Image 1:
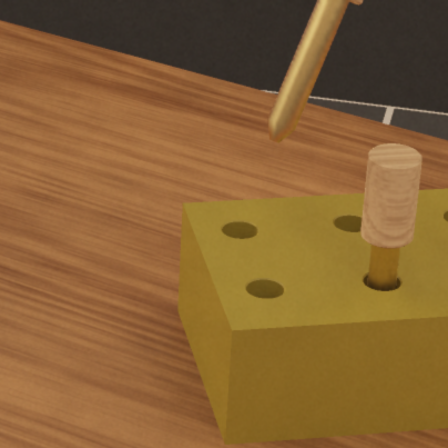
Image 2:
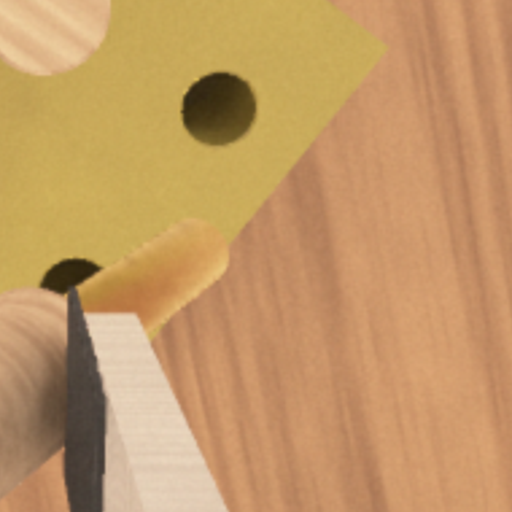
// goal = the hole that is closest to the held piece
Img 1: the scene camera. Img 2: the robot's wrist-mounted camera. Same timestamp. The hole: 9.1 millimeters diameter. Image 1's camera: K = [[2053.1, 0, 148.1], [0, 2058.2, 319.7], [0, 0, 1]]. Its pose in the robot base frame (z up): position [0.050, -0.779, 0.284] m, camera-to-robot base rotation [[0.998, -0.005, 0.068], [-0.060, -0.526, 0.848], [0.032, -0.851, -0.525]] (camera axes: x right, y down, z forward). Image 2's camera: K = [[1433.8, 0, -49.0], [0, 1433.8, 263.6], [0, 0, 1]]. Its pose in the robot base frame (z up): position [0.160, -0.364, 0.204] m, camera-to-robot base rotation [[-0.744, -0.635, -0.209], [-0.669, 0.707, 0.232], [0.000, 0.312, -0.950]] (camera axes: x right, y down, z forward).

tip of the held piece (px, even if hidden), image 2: (210, 241)
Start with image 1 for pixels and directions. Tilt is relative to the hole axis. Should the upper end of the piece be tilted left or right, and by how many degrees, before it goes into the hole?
Left, 19 degrees
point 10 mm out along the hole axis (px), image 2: (234, 128)
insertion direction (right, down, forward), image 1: [-0.03, 0.85, 0.52]
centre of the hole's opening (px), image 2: (219, 109)
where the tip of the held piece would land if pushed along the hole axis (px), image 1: (265, 269)
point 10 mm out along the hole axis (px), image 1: (267, 251)
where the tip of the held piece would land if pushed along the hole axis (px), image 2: (162, 158)
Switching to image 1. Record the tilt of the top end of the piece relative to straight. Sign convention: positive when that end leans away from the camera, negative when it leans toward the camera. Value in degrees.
25°
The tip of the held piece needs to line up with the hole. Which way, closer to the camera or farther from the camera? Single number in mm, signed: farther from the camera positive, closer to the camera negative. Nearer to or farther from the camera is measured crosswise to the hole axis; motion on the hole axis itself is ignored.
-9
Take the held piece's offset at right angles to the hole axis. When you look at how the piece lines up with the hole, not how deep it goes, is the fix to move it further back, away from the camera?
No
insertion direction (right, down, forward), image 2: [0.00, -0.31, 0.95]
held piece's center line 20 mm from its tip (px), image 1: (307, 61)
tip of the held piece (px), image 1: (274, 141)
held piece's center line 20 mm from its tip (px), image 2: (128, 299)
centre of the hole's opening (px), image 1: (265, 288)
